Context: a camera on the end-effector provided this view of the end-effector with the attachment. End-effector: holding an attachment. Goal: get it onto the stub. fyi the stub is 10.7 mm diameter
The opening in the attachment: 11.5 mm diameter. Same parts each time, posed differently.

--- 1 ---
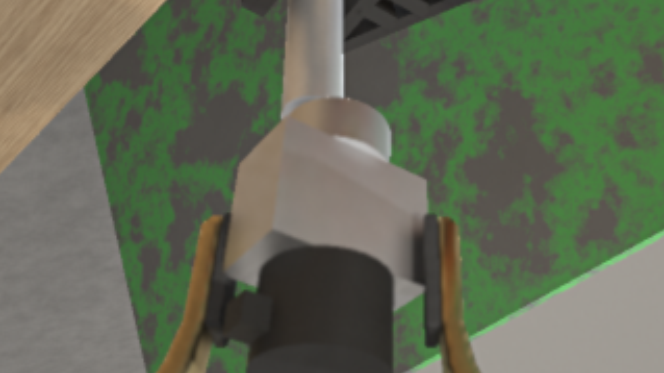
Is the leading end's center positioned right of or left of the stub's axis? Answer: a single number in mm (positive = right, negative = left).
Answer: 4.2
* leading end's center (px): (337, 132)

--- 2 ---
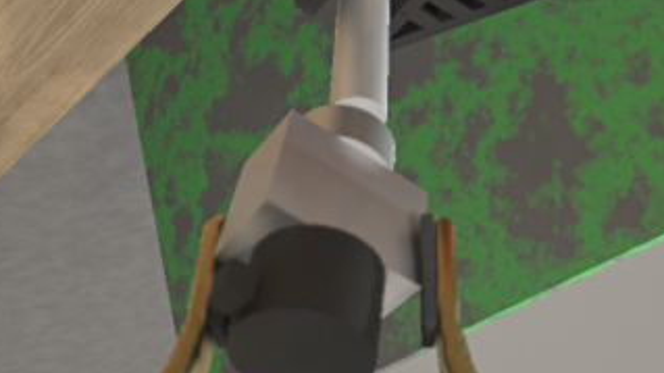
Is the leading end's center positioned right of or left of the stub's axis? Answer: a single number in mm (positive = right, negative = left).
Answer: -2.3
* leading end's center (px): (343, 144)

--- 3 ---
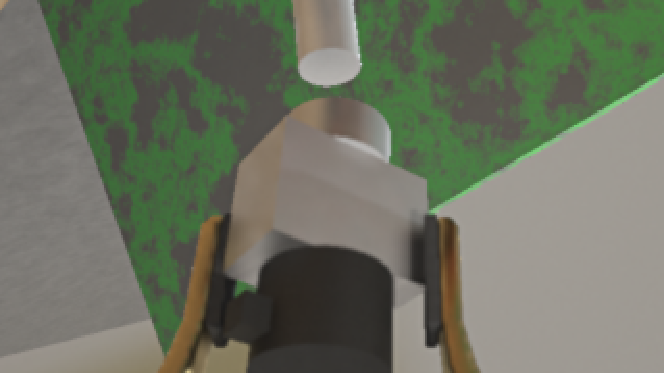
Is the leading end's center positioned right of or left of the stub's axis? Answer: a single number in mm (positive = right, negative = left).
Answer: 0.1
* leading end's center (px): (337, 132)

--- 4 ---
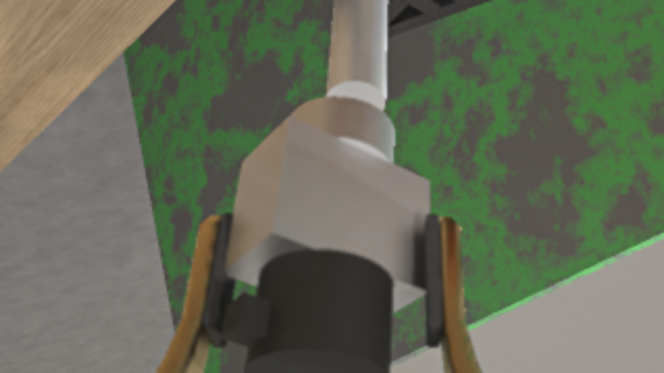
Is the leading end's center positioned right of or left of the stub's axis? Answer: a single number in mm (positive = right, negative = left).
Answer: -2.2
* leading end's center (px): (341, 130)

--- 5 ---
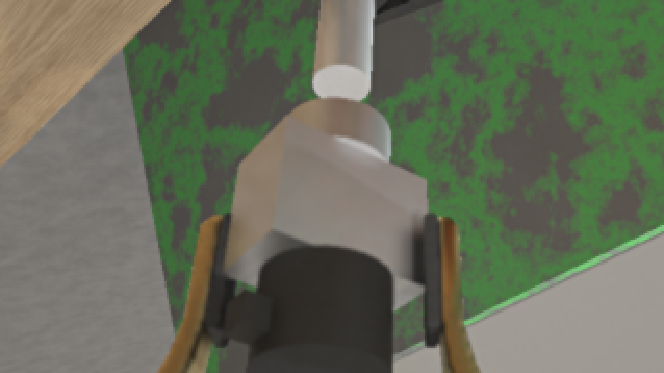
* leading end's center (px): (337, 132)

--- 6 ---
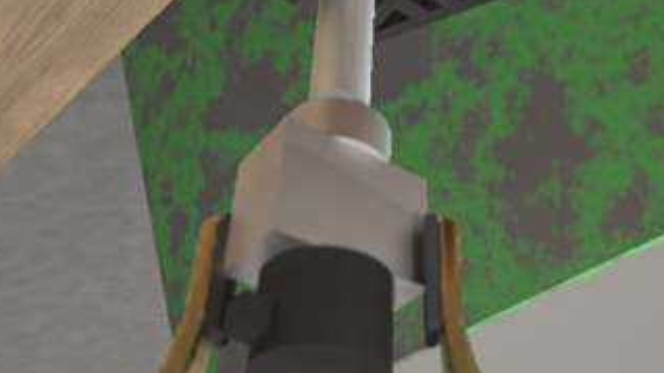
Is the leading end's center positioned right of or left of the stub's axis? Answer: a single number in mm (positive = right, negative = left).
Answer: 0.0
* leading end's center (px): (337, 132)
